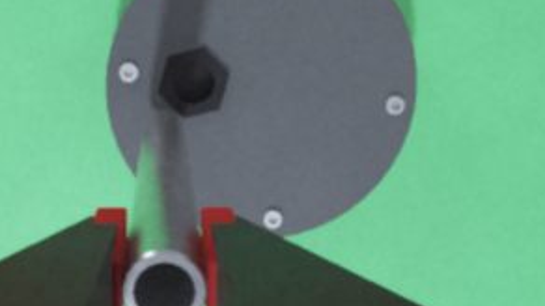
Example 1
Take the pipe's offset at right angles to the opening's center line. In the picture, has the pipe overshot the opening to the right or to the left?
It has overshot to the left.
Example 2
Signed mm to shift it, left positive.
-10.3 mm
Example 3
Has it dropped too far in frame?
Yes
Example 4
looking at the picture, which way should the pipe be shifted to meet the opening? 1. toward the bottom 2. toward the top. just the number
2
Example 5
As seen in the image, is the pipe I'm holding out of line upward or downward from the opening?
downward
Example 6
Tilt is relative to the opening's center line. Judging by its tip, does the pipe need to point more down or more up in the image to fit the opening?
down
